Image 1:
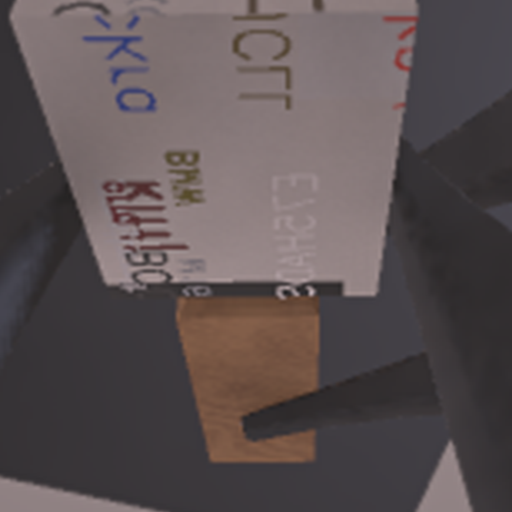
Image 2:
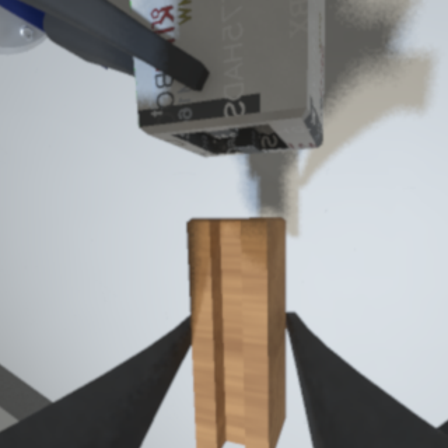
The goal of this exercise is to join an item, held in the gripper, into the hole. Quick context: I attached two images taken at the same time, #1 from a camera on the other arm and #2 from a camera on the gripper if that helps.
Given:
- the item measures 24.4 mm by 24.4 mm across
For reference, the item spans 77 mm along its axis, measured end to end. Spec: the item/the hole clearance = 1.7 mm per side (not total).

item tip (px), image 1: (250, 247)
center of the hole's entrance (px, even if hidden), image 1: (253, 174)
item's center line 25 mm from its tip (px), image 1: (255, 312)
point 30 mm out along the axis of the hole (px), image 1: (260, 269)
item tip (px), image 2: (240, 217)
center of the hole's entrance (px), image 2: (236, 142)
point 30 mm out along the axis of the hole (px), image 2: (238, 241)
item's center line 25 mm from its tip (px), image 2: (241, 294)
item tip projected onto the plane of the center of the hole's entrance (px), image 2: (238, 143)
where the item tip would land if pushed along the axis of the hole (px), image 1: (243, 174)
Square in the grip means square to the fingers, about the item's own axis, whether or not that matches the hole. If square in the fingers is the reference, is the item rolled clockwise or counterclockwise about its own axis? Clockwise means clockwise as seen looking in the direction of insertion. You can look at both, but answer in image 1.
counterclockwise
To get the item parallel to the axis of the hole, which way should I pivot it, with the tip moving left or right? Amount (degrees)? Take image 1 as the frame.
0°
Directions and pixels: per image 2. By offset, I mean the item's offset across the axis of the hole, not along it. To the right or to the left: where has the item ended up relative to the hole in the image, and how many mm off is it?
To the right, 1 mm
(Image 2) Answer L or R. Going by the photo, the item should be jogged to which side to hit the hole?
L
